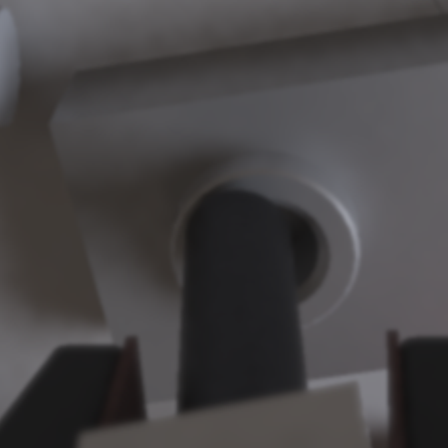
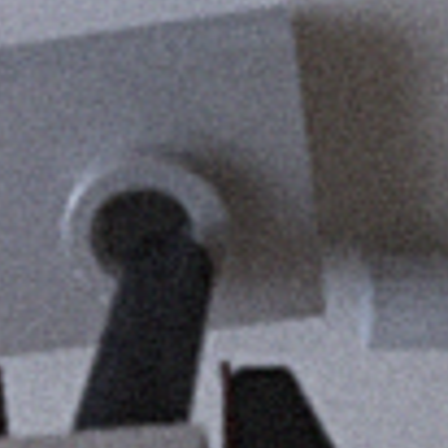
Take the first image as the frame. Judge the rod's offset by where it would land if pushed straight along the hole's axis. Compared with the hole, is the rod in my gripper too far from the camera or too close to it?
It's too close to the camera.
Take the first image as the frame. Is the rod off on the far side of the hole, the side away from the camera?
No
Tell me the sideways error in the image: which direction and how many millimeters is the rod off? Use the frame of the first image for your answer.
Left, 3 mm
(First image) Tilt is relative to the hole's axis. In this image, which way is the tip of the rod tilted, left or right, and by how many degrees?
Left, 4 degrees
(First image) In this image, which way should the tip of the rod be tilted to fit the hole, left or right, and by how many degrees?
Right, 4 degrees
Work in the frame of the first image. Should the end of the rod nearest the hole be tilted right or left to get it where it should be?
right
